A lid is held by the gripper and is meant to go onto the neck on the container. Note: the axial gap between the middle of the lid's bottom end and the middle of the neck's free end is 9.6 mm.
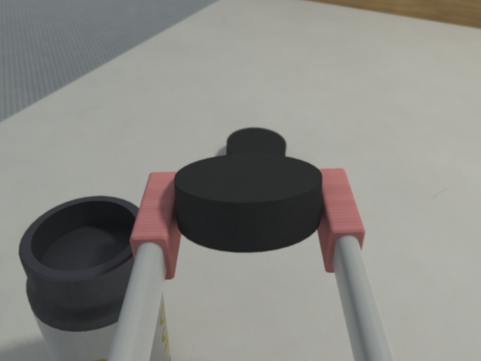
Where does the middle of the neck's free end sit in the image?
[85, 232]

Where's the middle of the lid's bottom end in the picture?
[249, 217]

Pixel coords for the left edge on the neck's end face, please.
[21, 241]

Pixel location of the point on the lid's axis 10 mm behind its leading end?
[249, 182]

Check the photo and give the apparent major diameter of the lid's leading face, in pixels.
143 px

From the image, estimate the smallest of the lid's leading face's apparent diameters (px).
62 px

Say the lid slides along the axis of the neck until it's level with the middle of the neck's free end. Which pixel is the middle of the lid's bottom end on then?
[248, 242]

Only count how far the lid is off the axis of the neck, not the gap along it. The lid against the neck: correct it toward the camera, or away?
away

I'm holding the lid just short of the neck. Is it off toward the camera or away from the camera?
It's off toward the camera.

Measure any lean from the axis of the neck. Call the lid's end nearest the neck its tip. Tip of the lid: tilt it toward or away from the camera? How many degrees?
Away, 18°

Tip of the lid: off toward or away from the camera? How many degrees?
Toward, 18°

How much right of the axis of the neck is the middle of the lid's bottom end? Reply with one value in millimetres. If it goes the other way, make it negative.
43.5

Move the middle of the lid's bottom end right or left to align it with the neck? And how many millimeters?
Left, 43.5 mm
